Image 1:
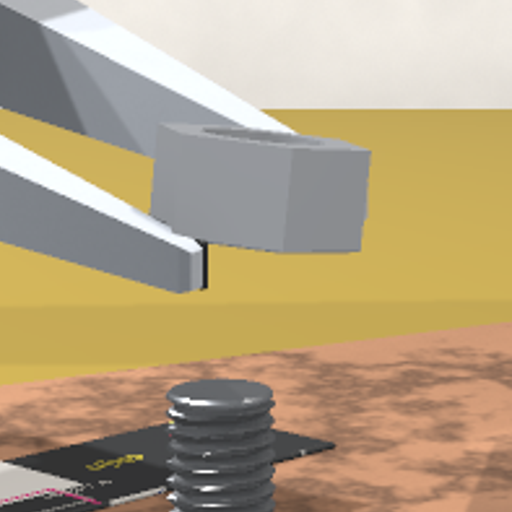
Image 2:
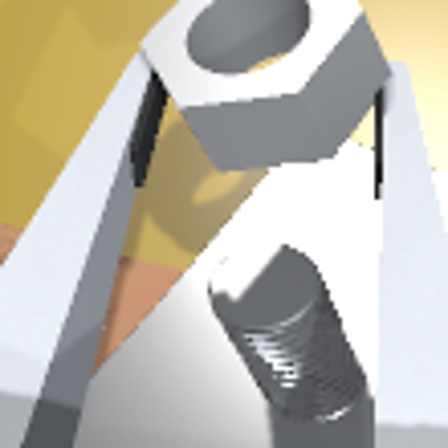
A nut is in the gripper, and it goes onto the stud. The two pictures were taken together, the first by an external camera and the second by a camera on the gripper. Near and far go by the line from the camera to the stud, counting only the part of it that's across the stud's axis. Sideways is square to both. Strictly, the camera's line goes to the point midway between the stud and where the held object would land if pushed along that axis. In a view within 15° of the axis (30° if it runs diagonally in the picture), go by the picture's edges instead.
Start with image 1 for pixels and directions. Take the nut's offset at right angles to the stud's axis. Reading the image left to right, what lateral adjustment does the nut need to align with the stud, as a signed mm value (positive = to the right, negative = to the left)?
-5.0 mm

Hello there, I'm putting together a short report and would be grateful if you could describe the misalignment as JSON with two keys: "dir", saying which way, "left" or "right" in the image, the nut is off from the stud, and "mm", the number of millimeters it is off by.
{"dir": "right", "mm": 5.0}

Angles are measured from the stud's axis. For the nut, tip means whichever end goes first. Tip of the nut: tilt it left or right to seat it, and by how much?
Right by 6°

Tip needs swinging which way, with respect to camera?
Away from the camera.

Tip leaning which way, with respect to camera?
Toward the camera.

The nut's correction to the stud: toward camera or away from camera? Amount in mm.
Away from camera, 16.2 mm.

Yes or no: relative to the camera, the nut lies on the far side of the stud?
No

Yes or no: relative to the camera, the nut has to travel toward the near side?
No
